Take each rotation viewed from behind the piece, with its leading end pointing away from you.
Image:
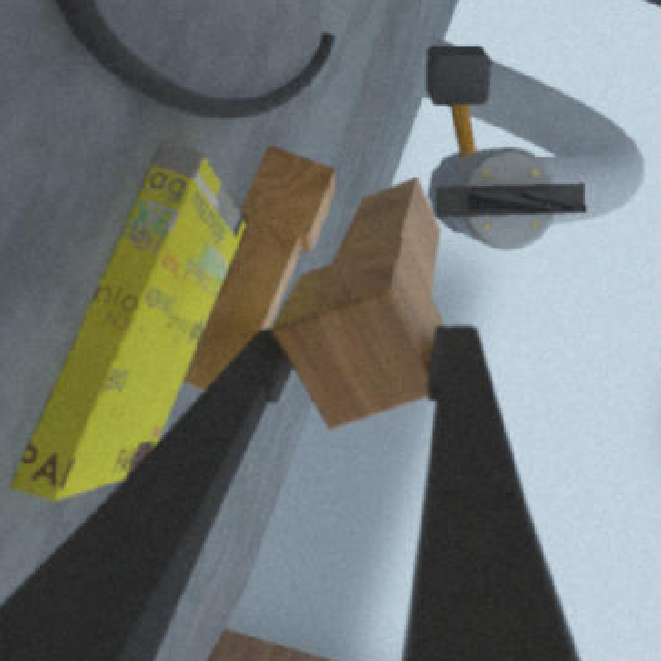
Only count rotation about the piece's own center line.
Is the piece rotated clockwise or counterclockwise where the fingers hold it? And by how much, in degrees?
counterclockwise, 19.9°

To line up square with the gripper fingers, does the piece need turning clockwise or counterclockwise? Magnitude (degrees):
clockwise, 19.9°
